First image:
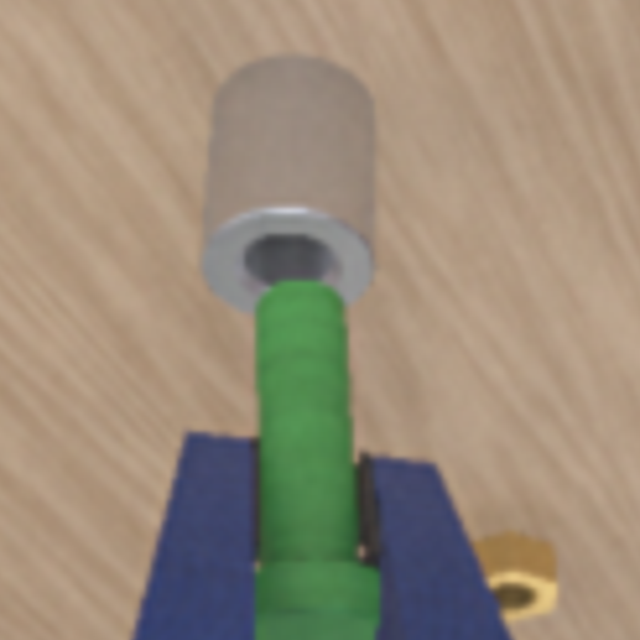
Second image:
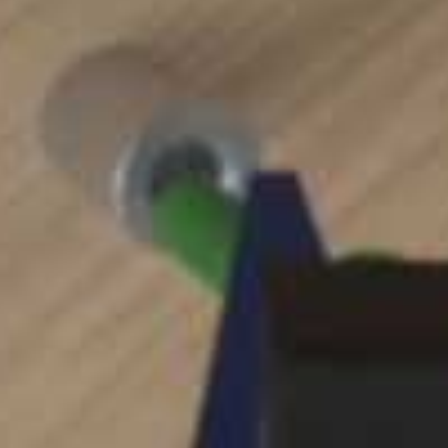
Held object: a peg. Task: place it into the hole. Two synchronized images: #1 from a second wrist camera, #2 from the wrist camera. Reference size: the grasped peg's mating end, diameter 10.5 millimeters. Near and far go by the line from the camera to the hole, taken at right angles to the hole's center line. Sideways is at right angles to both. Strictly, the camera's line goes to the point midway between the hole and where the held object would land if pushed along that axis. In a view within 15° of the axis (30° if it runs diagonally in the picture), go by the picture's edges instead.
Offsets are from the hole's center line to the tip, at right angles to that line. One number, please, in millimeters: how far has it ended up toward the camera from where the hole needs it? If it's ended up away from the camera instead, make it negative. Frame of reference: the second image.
+4.7 mm
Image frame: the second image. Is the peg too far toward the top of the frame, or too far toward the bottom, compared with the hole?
Too far toward the bottom
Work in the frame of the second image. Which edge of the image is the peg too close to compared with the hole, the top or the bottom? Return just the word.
bottom
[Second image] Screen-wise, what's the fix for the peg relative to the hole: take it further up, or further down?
Take it further up on the screen.
